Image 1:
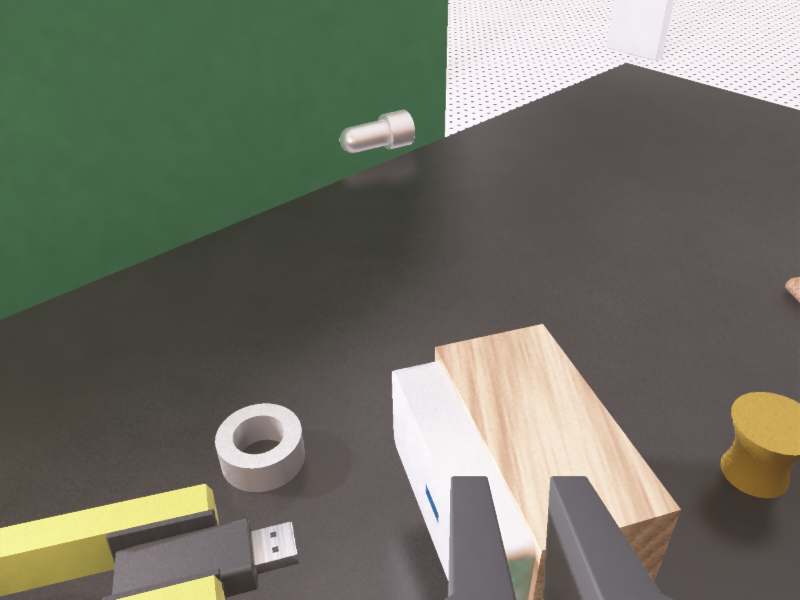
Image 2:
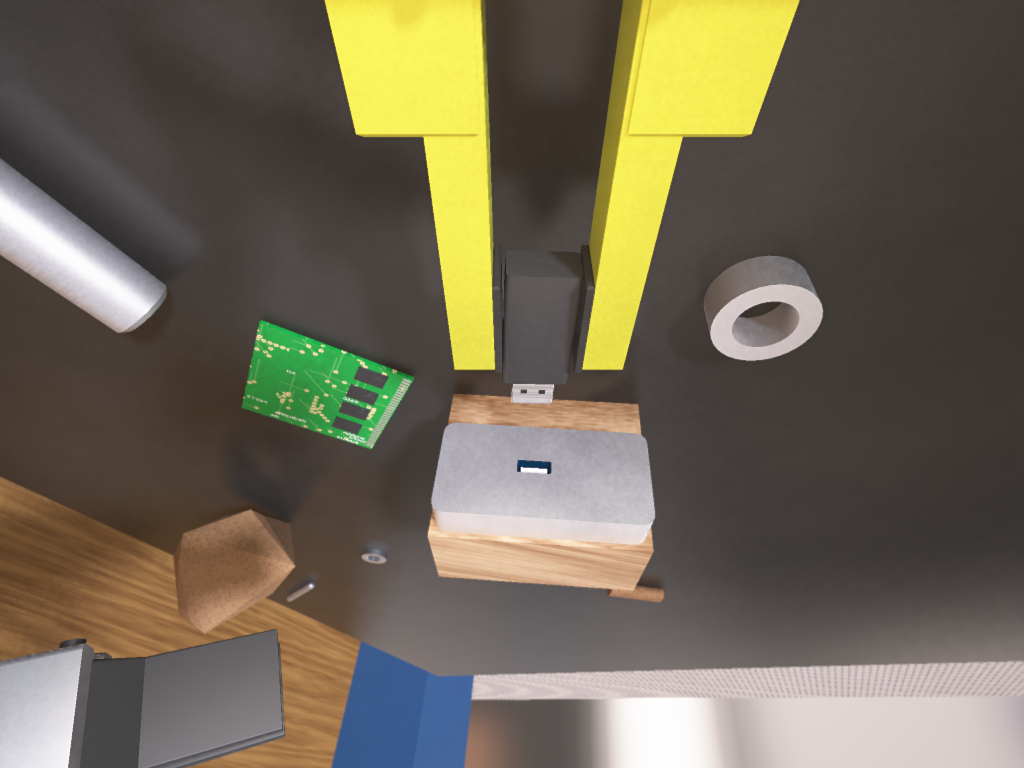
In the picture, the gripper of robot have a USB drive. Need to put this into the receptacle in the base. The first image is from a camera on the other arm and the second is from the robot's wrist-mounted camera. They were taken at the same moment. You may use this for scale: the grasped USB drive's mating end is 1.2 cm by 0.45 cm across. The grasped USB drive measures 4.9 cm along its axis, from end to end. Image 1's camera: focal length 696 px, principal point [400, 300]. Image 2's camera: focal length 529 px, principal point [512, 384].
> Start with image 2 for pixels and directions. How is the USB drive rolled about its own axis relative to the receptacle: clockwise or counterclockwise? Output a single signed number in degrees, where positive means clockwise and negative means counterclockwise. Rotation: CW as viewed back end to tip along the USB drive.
-4
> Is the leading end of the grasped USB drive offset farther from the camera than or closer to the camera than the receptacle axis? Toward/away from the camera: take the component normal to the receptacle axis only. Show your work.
Image 2: tip at [531, 398], receptacle at [534, 466]
Image 1: tip at [295, 541], receptacle at [431, 502]
Let g be the gap along the axis, d the offset away from image 2's camera, and s the offset to the right in image 2
s ≈ -2.2 mm
In image 2 it looks 20.4 mm out along the axis: 0.52 g + 0.85 d + 0.01 s = 20.4
In image 1 it looks 41.1 mm out along the axis: 0.98 g + 0.17 d + 0.12 s = 41.1
Solving: g = 42.6 mm, d = -2.0 mm
=> Closer
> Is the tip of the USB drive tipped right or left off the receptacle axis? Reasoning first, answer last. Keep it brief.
Tip at [531, 398]
30 mm back along its center line: [538, 324]
If it were straight, that would be at [535, 326]
The difference has a component of 3.2 px right
At about 3.85 px/mm, that's 3.2 / 3.85 = 0.8 mm
Its back end leans asin(0.8 / 30) = 2° that way, so its tip points left
=> Left
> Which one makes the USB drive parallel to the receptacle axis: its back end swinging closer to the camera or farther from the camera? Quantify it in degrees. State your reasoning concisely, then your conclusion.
Tip at [531, 398]
30 mm back along its center line: [538, 324]
If it were straight, that would be at [535, 326]
The difference has a component of 1.6 px farther from the camera
At about 2.67 px/mm, that's 1.6 / 2.67 = 0.6 mm
Its back end leans asin(0.6 / 30) = 1° that way, so its tip points closer to the camera
=> Closer, 1°
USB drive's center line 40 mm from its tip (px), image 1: [153, 578]
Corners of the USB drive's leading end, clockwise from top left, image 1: [291, 520], [293, 530], [299, 564], [297, 554]
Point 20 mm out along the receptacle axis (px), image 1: [368, 519]
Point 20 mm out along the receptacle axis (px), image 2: [536, 435]
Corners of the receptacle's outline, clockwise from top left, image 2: [517, 459], [551, 461], [551, 474], [516, 471]
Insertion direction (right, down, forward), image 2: [0.00, 0.64, 0.77]
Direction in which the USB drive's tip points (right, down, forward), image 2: [-0.03, 0.66, 0.75]
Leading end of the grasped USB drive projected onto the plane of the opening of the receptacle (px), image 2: [527, 471]
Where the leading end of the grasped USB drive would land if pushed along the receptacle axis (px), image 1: [434, 504]
